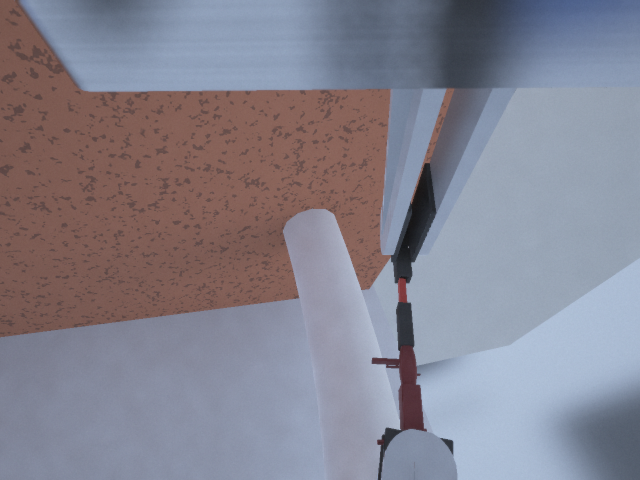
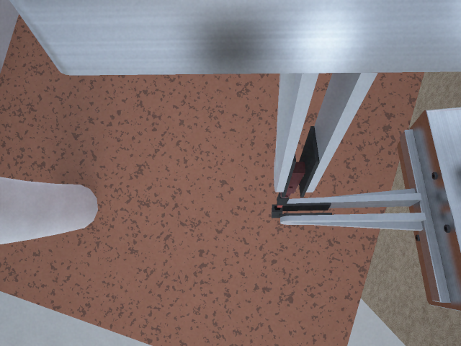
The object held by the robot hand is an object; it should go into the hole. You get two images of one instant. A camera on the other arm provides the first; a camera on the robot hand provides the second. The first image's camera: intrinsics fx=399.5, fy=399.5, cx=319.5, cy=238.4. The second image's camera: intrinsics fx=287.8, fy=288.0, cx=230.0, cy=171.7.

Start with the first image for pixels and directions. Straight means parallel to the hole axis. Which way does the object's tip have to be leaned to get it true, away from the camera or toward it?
Toward
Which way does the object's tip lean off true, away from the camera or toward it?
Away
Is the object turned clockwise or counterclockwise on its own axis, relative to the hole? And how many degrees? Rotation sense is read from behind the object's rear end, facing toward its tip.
Unclear from this view: somewhere between 19° clockwise and 22° counterclockwise. A closer look or another angle would help.
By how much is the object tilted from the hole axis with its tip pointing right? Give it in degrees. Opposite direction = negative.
1
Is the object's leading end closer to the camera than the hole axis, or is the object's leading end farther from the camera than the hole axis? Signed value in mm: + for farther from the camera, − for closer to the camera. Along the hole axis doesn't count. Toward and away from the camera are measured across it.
-1.6
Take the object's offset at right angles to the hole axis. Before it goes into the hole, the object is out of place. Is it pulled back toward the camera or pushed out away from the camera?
Pulled back
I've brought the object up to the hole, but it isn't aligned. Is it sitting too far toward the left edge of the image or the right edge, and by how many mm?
The left edge, 0.7 mm
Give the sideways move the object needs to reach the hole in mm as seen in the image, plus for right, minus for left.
+0.7 mm
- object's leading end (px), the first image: [401, 281]
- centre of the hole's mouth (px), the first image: [403, 279]
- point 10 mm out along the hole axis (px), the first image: [406, 303]
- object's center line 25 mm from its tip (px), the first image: [406, 345]
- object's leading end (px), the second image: [279, 206]
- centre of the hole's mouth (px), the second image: [277, 208]
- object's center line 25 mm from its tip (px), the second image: [284, 195]
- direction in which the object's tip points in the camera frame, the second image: [0.04, 0.37, 0.93]
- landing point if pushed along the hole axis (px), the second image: [279, 206]
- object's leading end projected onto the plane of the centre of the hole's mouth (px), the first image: [401, 277]
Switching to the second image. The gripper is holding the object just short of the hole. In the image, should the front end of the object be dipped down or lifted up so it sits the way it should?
up
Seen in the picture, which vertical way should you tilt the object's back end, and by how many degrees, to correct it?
Down, 2°
